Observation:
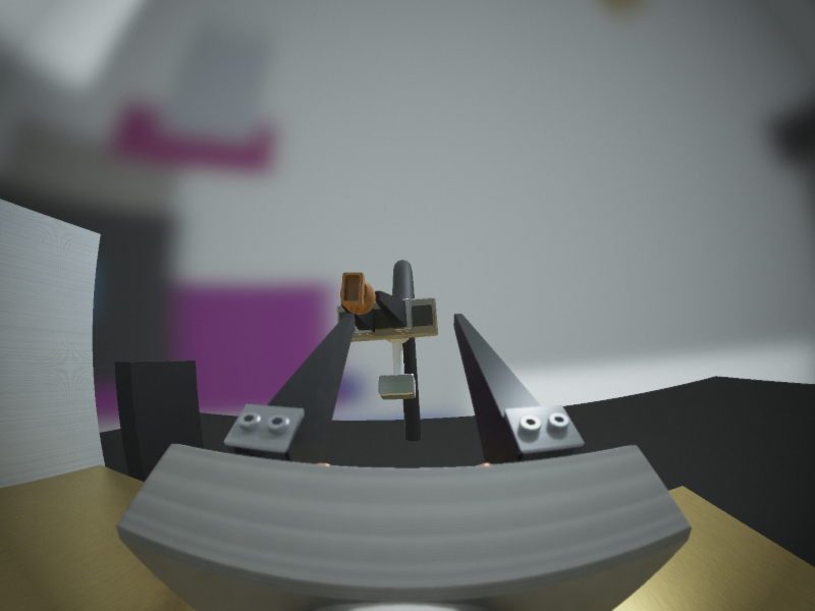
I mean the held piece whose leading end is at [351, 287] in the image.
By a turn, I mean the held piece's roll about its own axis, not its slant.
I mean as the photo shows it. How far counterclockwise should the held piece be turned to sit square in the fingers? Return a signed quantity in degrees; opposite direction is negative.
5
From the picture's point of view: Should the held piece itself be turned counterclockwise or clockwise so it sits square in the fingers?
Counterclockwise
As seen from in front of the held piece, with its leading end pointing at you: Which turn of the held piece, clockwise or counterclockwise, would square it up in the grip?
Counterclockwise
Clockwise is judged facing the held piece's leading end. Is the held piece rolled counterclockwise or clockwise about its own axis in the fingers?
Clockwise
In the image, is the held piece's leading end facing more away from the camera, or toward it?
Toward
